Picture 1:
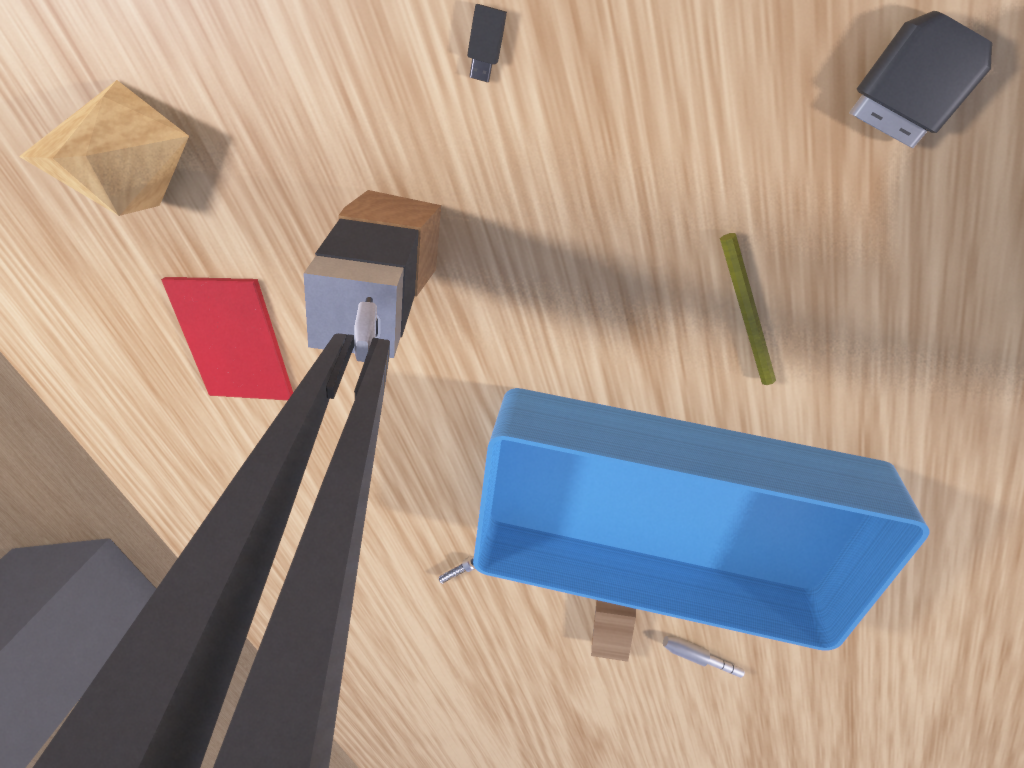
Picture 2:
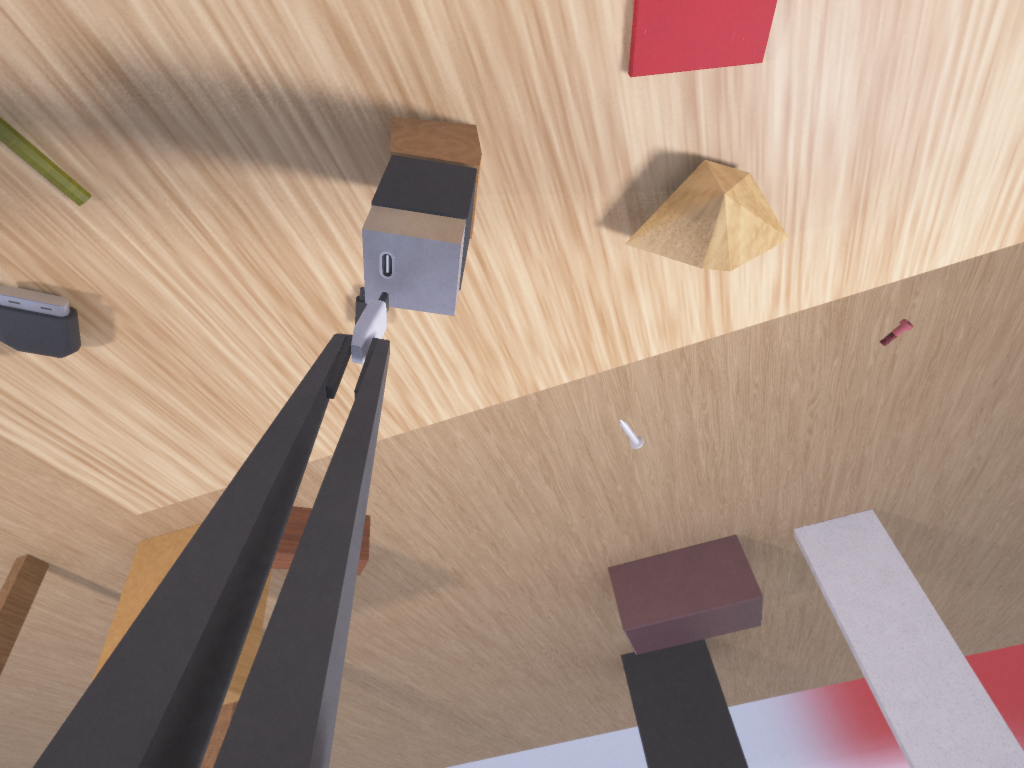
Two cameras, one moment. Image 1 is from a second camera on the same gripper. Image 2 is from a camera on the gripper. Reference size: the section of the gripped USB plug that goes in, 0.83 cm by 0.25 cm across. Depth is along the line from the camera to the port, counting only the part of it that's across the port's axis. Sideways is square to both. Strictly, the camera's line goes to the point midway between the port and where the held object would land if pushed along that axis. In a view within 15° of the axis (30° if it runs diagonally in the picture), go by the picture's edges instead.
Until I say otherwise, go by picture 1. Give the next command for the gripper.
Tilt the gripped USB plug's rear end 6.6 degrees left, pivoting on its leading end. Move the gripped USB plug 3.7 mm right and 10.0 mm away from the camera. Then push it straight in.
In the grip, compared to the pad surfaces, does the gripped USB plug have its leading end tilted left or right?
left
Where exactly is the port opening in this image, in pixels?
(373, 326)
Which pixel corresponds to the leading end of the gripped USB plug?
(369, 307)
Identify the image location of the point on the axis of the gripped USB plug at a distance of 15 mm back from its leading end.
(365, 330)
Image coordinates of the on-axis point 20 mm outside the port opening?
(361, 357)
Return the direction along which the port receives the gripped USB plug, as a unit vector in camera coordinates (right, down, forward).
[0.00, -0.58, 0.82]
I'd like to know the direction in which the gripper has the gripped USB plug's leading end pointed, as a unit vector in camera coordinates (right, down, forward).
[-0.12, -0.59, 0.80]
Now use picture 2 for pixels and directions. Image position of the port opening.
(387, 265)
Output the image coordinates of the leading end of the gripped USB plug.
(385, 301)
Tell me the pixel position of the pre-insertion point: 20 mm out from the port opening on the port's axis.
(374, 302)
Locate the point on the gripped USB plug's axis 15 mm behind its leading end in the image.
(370, 329)
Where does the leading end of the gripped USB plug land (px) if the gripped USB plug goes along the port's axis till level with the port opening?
(388, 291)
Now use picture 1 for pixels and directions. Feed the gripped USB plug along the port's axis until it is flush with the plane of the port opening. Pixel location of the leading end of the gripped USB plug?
(372, 300)
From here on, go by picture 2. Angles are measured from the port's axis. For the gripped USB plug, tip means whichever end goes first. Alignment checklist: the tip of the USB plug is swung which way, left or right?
right
